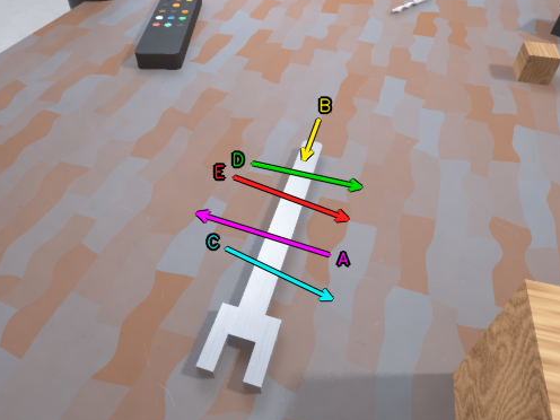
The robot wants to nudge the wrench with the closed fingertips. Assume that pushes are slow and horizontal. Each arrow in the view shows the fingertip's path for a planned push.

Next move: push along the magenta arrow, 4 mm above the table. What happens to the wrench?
It slides, and turns counterclockwise by about 40° (seen from above).
